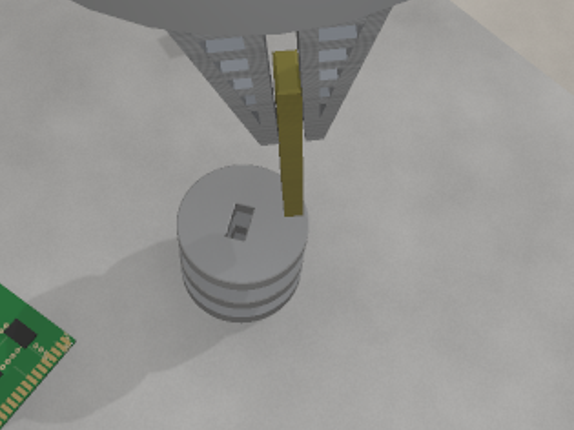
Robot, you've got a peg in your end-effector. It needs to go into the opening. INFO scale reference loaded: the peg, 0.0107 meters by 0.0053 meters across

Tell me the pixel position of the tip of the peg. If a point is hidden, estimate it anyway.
(292, 199)
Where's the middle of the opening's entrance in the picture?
(239, 221)
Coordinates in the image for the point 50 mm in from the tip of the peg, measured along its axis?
(288, 112)
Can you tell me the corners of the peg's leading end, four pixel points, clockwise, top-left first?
(283, 185), (297, 183), (301, 214), (286, 215)
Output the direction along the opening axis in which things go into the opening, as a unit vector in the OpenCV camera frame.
[-0.06, 0.55, 0.83]
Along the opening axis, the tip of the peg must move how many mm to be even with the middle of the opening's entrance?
11 mm
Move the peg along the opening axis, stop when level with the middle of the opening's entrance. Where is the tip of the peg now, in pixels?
(289, 216)
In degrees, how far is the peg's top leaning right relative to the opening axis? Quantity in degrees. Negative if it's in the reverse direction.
-4
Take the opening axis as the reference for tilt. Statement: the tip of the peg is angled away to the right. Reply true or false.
true
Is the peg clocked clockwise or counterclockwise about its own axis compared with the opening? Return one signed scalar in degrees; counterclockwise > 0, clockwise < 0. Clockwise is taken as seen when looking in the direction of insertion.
19
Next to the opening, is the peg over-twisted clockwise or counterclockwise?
counterclockwise
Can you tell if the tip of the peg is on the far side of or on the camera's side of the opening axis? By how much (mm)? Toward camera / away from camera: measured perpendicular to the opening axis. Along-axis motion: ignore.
far side, 3 mm
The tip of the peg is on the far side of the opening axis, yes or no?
yes
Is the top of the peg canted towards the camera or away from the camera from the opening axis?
towards
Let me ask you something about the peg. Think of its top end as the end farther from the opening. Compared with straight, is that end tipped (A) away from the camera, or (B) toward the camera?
B
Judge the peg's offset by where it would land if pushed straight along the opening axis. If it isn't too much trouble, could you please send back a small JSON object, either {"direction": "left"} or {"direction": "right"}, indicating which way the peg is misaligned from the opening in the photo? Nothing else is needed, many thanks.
{"direction": "right"}
